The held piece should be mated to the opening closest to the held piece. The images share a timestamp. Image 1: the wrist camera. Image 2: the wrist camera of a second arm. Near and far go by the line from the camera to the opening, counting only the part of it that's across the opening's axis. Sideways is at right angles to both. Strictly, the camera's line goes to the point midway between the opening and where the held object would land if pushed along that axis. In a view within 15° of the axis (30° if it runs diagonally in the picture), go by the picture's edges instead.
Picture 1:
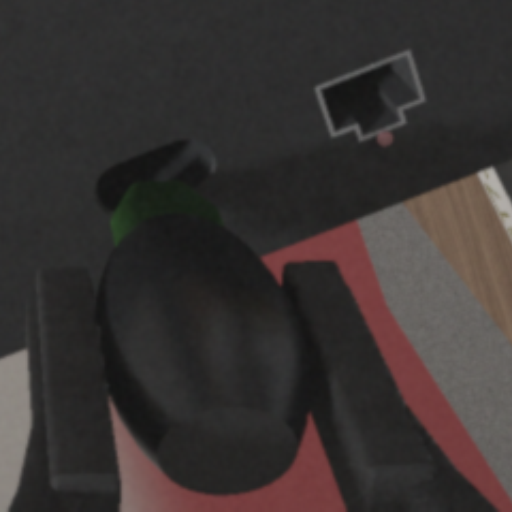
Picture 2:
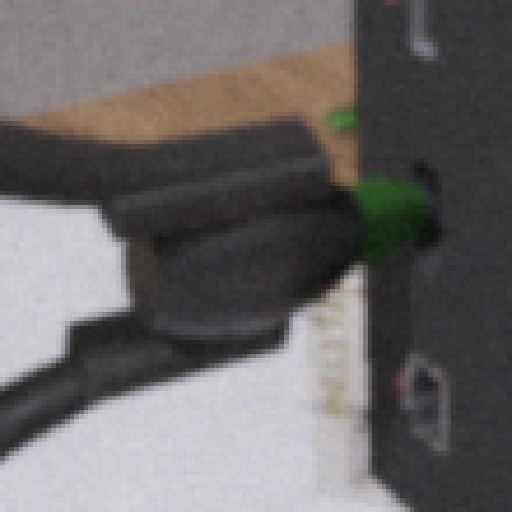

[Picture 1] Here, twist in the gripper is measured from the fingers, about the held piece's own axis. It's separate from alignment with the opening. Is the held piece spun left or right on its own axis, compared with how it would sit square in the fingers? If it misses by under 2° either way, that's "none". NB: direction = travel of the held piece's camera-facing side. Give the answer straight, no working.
none

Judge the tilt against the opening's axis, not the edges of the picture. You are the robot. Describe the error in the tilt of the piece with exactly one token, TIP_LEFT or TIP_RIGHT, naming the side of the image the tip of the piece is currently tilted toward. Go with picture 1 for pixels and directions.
TIP_RIGHT

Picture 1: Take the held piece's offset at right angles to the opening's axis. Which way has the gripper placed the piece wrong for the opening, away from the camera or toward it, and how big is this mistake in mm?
Away from the camera, 1.8 mm.

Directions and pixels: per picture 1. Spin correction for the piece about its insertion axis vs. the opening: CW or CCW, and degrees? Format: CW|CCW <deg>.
CCW 20

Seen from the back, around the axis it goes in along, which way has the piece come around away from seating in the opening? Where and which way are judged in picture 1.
Clockwise
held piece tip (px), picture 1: (158, 192)
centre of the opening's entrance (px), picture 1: (155, 178)
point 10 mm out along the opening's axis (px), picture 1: (174, 227)
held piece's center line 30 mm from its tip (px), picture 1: (206, 372)
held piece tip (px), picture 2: (415, 212)
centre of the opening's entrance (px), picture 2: (425, 218)
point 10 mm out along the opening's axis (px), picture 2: (362, 237)
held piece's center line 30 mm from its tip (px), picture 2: (213, 259)
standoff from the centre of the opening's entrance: 0.0004 m
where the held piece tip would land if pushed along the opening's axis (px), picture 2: (418, 211)
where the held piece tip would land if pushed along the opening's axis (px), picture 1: (157, 190)

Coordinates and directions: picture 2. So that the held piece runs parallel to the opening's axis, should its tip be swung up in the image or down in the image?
up

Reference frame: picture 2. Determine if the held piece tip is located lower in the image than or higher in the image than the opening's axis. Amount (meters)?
higher, 0.0012 m
